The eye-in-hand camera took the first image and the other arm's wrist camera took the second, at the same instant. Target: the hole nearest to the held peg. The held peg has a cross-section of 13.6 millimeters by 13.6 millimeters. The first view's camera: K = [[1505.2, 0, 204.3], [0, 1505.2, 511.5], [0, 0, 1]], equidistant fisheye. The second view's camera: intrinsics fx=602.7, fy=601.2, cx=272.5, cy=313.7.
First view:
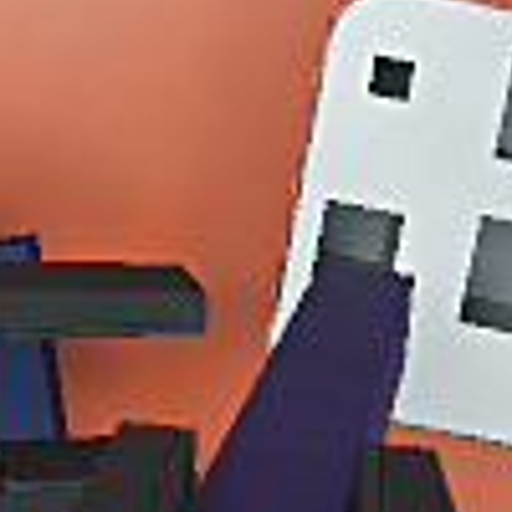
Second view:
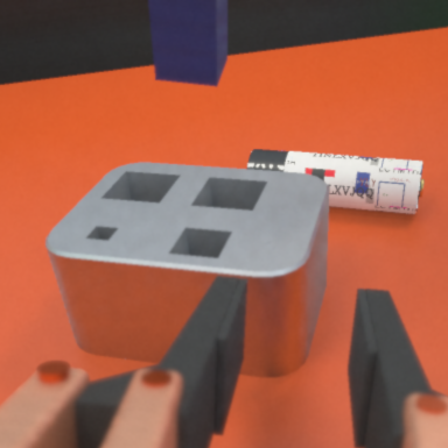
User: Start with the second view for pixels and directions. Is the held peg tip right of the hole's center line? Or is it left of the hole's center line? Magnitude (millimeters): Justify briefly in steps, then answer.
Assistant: Tip at (192, 69), hole at (201, 242)
Gap along the axis ≈ 46.0 mm
Pushed straight in, it lands at (211, 243)
Its miss has a component of 10.4 px right
Scale that way ≈ 3.68 px/mm
Offset = 10.4 / 3.68 = 2.8 mm
Final answer: Right, 2.8 mm
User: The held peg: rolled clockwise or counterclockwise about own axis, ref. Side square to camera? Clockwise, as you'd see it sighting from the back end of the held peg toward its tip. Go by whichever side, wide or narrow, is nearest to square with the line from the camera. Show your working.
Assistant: Across its tip, its midline runs from (162, 66) to (222, 72)
Square to the camera, that would run from (161, 69) to (222, 69)
So it's rolled about 13° clockwise
Final answer: Clockwise
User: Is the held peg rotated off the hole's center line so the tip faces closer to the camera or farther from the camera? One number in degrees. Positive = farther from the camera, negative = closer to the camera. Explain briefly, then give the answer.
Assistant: If it were straight, the held peg would be seen about 74° from end-on
It's seen about 65° from end-on
Its back end leans 74 - 65 = 9° closer to the camera, so its tip points farther from the camera
Final answer: 9
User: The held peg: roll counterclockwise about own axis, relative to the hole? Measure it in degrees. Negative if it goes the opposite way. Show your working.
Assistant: Across its tip, its midline runs from (162, 66) to (222, 72)
Matched to the hole, that would run from (163, 64) to (221, 74)
So it's rolled about 6° counterclockwise
Final answer: 6
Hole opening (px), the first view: (357, 245)
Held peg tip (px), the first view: (362, 314)
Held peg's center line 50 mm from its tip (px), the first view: (314, 440)
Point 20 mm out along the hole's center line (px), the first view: (362, 264)
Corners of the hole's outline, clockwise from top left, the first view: (325, 198), (405, 214), (389, 292), (310, 276)
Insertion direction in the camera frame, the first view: [0.06, -0.32, 0.95]
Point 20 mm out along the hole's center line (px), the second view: (192, 174)
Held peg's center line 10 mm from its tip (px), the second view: (190, 23)
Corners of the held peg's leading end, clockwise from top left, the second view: (169, 53), (227, 59), (217, 86), (155, 80)
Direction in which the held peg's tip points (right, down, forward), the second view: [-0.06, 0.68, 0.73]
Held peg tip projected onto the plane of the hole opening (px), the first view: (352, 262)
